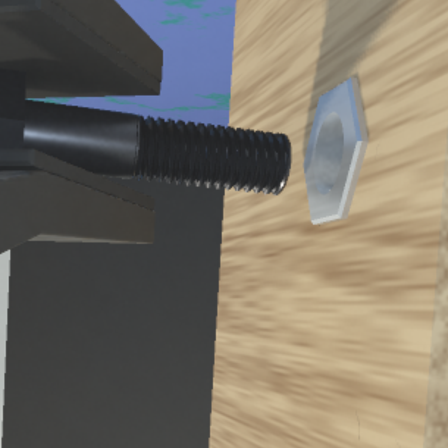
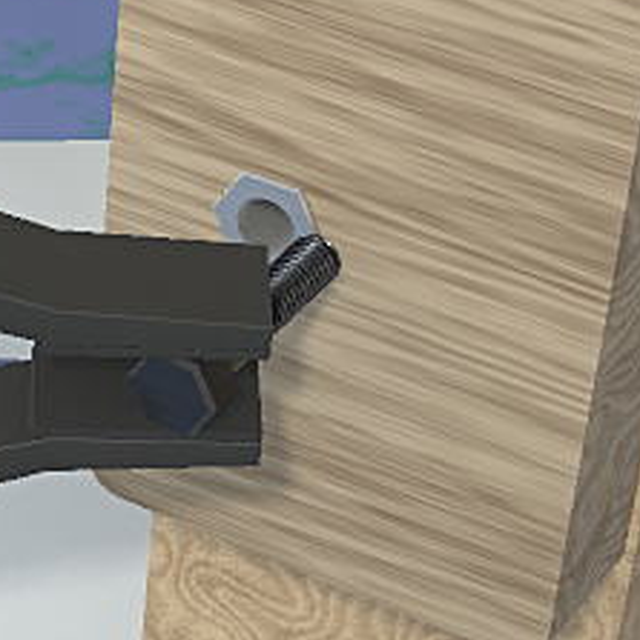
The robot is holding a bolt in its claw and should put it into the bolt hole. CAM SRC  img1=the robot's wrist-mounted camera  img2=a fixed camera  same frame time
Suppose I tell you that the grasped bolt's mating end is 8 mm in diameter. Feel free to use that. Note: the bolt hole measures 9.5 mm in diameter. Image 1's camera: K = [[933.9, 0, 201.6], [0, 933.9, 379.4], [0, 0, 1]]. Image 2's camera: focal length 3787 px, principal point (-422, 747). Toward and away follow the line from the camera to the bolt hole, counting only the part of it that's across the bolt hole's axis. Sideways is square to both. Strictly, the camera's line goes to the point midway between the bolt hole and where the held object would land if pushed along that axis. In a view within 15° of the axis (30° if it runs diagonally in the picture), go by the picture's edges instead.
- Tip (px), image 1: (281, 164)
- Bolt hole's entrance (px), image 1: (328, 153)
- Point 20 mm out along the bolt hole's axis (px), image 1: (161, 136)
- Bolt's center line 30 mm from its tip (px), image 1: (44, 135)
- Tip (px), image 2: (318, 256)
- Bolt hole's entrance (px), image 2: (265, 227)
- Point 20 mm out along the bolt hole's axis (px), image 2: (195, 294)
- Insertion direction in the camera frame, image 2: [0.60, -0.55, 0.58]
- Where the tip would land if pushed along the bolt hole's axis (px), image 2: (326, 248)
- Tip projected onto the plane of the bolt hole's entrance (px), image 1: (299, 166)
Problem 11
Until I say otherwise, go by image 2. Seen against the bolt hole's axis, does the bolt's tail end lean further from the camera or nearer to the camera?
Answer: Further
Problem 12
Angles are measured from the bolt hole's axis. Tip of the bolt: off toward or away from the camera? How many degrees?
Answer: Toward, 2°
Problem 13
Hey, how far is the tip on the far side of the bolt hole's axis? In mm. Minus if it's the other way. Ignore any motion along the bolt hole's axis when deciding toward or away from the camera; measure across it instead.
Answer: -5.4
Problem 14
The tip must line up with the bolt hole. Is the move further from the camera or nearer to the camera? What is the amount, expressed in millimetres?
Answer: Further, 5.4 mm
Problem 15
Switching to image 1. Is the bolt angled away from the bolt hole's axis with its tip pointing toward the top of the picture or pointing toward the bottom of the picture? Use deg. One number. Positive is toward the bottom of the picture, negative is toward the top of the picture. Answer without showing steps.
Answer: 1
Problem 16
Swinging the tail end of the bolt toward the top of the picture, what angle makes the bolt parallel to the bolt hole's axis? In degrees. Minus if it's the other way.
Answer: -1
